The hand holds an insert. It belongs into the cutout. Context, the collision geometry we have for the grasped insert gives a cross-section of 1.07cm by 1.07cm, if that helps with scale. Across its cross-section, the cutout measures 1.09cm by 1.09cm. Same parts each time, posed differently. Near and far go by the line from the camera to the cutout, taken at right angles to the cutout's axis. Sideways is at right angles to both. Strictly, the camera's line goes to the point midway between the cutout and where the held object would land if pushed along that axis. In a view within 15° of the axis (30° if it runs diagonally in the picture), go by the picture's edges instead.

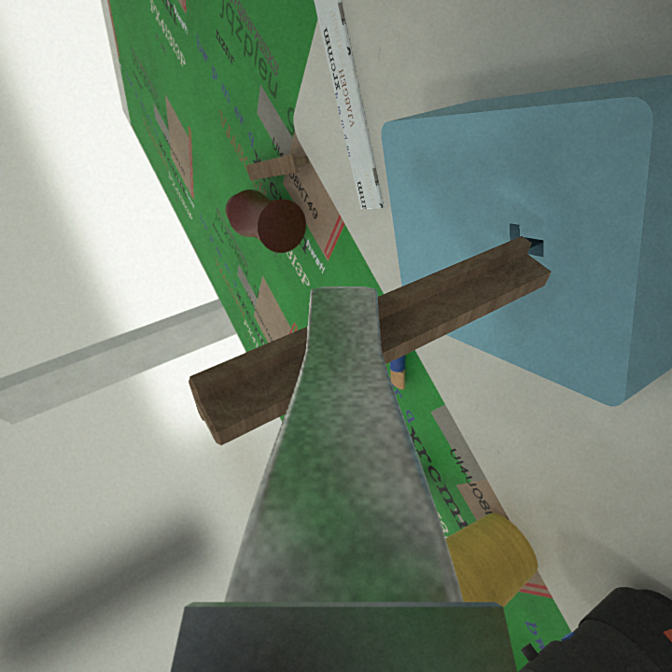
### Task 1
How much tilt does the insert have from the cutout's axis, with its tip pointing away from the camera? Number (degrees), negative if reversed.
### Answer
0.0
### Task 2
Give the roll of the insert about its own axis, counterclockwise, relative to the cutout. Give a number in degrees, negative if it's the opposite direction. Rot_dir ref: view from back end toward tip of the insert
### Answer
-24.8
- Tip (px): [532, 265]

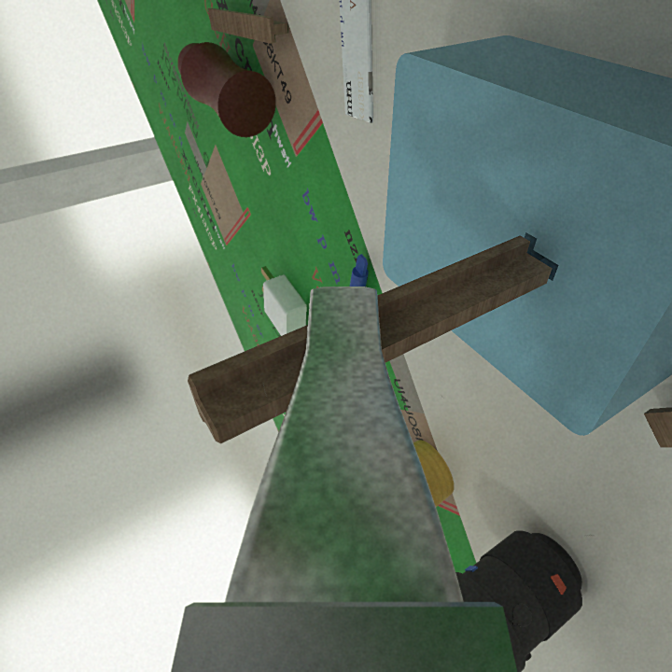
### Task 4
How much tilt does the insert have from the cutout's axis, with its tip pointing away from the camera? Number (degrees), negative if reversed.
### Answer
0.0
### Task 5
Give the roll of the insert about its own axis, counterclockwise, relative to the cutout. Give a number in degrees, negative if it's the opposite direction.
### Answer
0.0
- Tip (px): [533, 264]

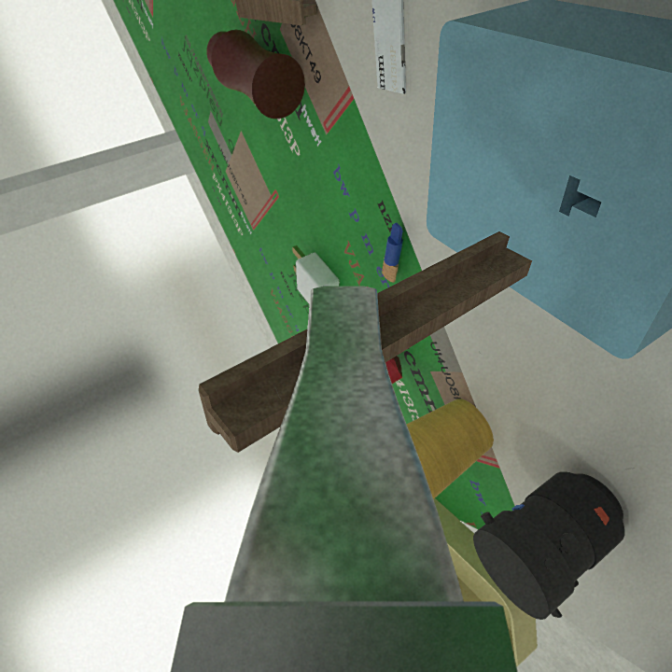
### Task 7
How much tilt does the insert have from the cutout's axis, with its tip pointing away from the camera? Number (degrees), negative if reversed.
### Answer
8.4
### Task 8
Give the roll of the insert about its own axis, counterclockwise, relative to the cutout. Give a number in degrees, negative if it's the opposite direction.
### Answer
-0.6
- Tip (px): [512, 257]

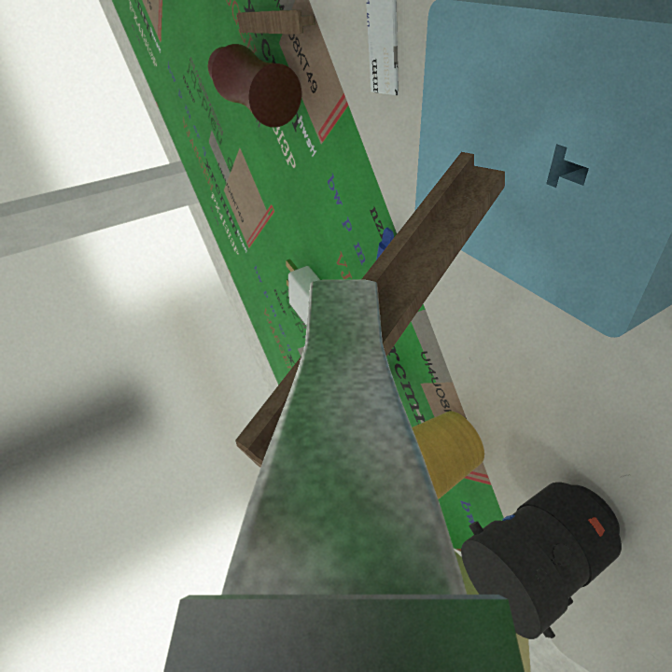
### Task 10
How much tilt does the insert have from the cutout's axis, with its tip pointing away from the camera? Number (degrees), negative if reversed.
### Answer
7.3
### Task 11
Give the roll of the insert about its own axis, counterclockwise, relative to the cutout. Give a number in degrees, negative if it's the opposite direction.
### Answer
-1.1
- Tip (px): [484, 173]

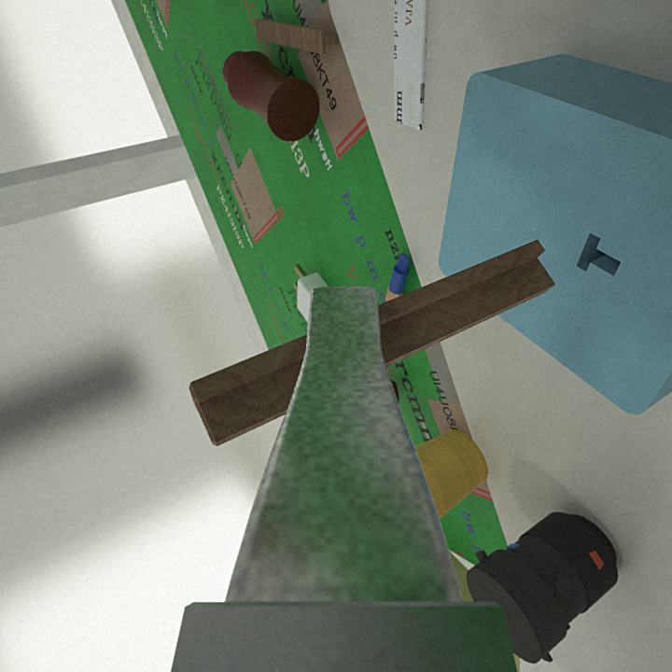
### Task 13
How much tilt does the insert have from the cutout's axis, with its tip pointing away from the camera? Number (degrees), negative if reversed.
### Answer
-2.1
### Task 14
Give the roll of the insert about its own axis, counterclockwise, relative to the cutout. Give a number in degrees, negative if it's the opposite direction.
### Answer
-26.5
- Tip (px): [539, 269]

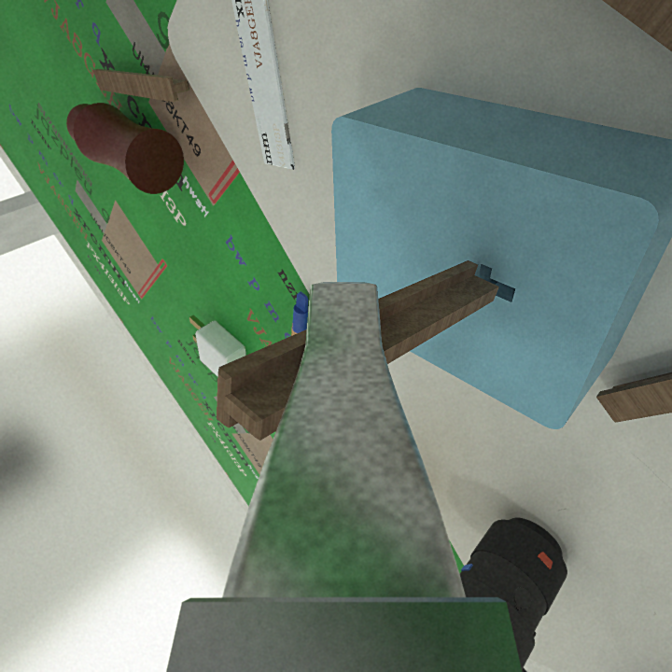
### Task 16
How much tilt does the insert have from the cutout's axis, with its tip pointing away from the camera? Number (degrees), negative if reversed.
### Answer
12.3
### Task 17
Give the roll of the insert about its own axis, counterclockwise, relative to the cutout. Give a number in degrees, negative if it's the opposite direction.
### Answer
-2.2
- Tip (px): [479, 285]

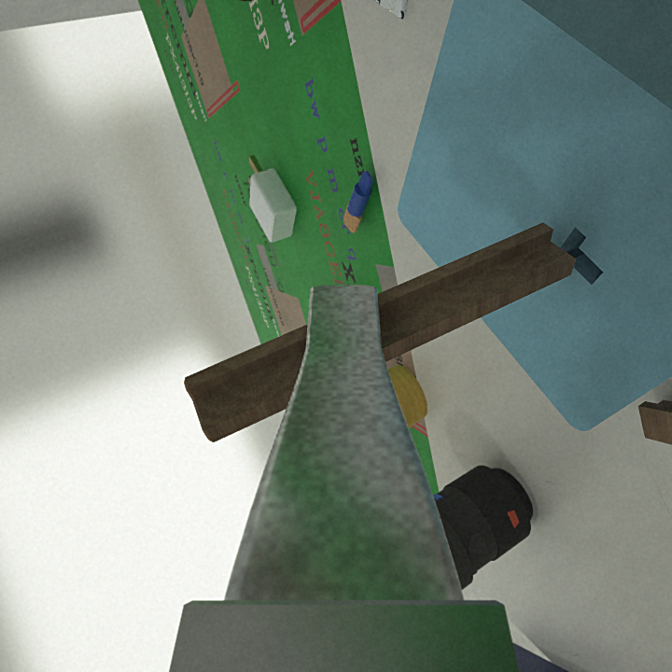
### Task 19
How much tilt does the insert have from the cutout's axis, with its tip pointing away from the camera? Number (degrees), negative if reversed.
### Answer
-7.6
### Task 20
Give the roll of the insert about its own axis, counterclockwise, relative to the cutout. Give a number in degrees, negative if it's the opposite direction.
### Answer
15.7
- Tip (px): [557, 253]

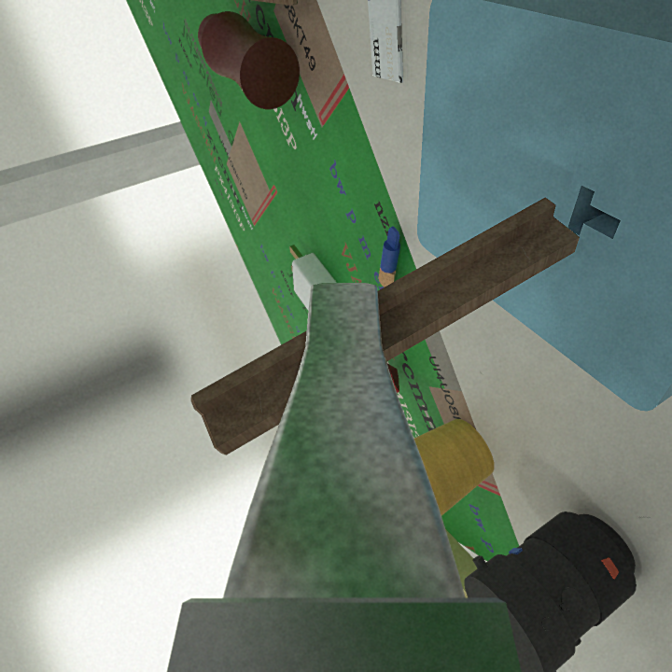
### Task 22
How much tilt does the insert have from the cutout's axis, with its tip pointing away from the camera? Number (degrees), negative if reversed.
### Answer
-11.4
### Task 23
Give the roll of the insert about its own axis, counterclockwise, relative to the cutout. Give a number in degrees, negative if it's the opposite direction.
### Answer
-6.5
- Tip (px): [560, 228]
